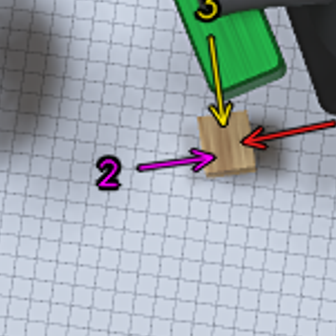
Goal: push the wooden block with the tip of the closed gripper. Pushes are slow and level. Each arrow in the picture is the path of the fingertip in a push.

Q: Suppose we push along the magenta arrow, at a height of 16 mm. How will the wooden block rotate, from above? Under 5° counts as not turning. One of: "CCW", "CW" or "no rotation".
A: CCW
